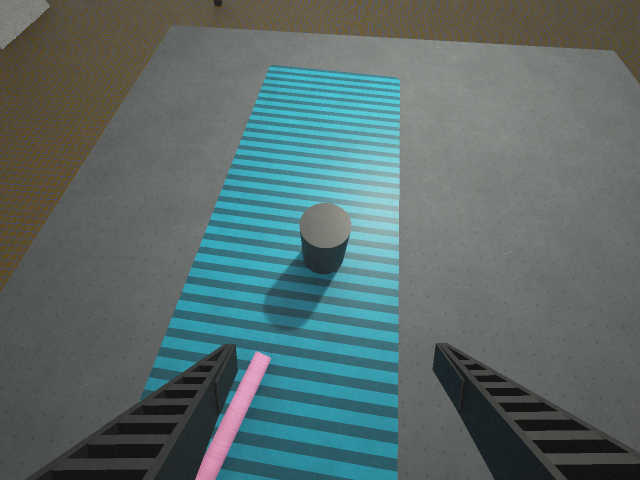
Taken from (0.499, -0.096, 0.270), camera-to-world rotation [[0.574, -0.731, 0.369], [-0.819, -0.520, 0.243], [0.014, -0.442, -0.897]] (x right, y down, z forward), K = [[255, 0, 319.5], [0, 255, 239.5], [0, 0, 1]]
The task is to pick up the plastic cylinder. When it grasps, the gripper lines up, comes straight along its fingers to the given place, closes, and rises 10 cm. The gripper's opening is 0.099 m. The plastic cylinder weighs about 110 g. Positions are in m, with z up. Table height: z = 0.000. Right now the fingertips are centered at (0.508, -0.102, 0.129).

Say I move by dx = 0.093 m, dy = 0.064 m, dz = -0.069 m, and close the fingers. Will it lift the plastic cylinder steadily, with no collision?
Yes
